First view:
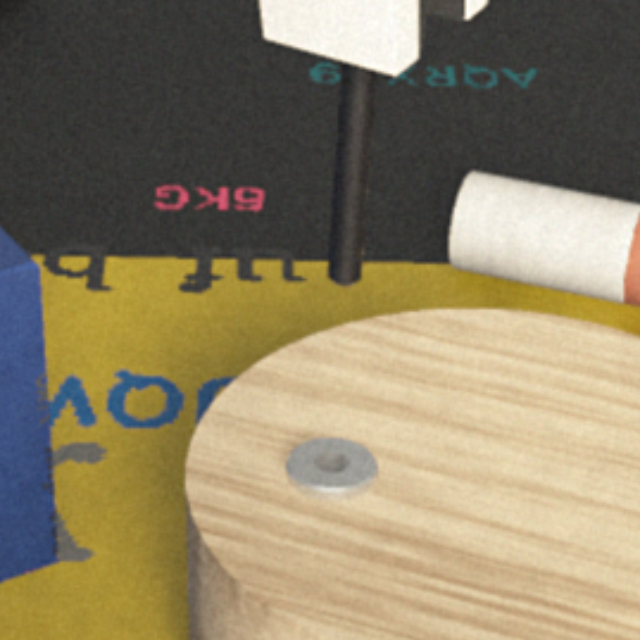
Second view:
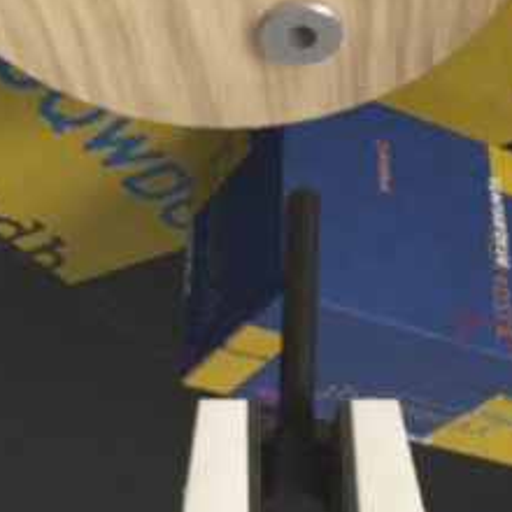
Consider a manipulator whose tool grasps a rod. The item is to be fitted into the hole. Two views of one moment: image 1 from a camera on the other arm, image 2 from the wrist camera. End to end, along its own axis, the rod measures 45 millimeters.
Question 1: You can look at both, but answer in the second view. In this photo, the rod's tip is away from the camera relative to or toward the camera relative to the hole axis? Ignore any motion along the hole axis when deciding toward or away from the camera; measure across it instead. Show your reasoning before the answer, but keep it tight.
The second view: tip at (303, 193), hole at (301, 37)
The first view: tip at (344, 280), hole at (331, 462)
Let g be the gap along the axis, d the offset away from the second view's camera, and s the offset to the right in the second view
s ≈ 0.1 mm
In the second view it looks 20.4 mm out along the axis: 0.73 g + 0.69 d = 20.4
In the first view it looks 0.9 mm across the axis (right is positive): -0.9 d - 0.44 s = 0.9
Solving: g = 28.9 mm, d = -1.0 mm
Answer: toward
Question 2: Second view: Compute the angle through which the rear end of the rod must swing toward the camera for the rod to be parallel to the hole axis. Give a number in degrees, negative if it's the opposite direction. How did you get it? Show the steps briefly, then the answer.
Tip at (303, 193)
30 mm back along its center line: (296, 392)
If it were straight, that would be at (305, 395)
The difference has a component of 2.5 px toward the camera
At about 3.54 px/mm, that's 2.5 / 3.54 = 0.7 mm
Its rear end leans asin(0.7 / 30) = 1° that way, so its tip points away from the camera
Answer: -1
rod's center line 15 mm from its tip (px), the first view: (351, 175)
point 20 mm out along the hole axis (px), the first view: (335, 338)
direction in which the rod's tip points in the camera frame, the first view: [-0.10, 0.79, 0.61]
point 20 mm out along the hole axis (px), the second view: (302, 144)
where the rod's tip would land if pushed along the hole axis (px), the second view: (302, 32)
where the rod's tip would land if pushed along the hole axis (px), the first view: (338, 464)
